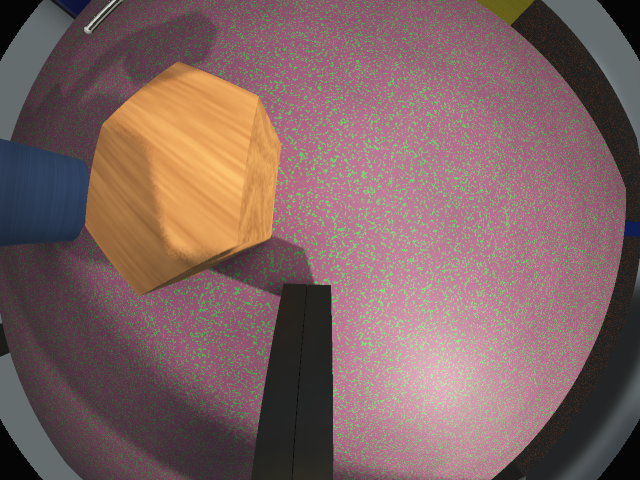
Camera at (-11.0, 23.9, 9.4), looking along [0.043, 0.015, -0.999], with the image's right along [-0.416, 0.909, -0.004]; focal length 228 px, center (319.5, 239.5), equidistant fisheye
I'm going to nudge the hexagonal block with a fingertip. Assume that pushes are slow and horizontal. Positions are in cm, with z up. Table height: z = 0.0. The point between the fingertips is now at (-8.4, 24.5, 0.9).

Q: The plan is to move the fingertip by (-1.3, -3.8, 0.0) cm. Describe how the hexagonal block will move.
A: It slides along with almost no turn.

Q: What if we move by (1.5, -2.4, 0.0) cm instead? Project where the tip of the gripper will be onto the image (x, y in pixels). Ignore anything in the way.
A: (239, 304)

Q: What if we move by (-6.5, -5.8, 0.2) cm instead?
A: (248, 97)
